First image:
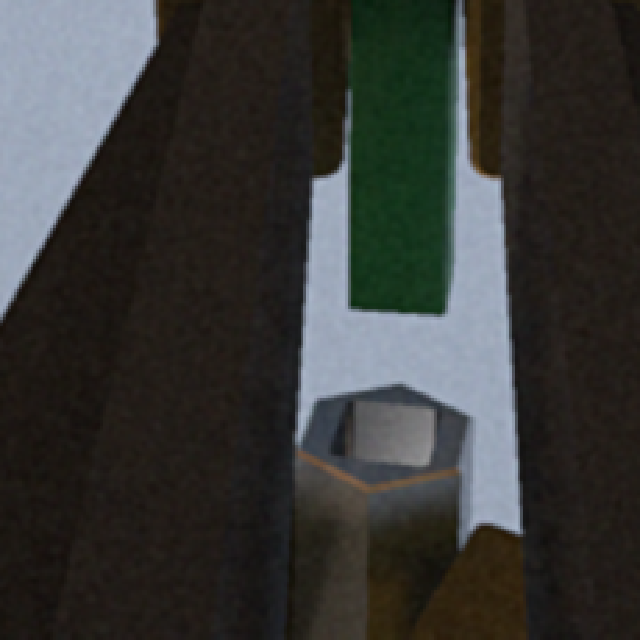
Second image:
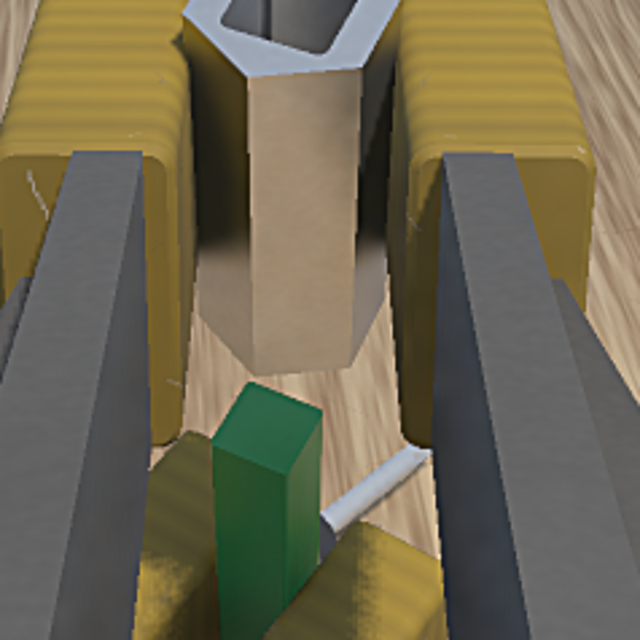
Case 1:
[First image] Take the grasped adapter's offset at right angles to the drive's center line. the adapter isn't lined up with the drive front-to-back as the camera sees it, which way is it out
back, away from the camera
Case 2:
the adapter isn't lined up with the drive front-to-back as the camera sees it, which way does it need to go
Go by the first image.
forward, toward the camera
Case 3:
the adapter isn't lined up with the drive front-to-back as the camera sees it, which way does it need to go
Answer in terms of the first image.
forward, toward the camera
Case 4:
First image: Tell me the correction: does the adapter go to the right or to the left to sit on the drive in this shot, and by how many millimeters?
To the right, 1 millimeter
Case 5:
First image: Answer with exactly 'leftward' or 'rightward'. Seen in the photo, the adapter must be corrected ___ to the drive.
rightward
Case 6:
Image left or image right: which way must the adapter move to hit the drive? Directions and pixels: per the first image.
Image right
